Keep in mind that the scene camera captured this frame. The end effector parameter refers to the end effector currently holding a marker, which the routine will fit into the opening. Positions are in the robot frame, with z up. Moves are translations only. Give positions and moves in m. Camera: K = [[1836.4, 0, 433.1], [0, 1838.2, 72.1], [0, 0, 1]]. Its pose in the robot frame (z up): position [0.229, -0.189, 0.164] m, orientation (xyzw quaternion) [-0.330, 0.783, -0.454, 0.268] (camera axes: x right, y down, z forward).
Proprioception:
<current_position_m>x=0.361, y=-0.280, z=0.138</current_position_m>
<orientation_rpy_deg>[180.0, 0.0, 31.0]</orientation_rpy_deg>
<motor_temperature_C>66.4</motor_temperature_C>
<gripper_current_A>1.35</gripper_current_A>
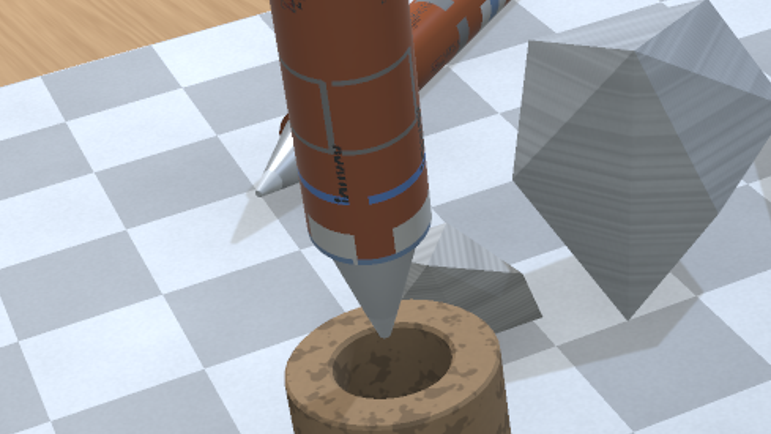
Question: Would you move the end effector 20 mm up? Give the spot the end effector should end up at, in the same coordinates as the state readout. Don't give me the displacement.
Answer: x=0.361, y=-0.280, z=0.158
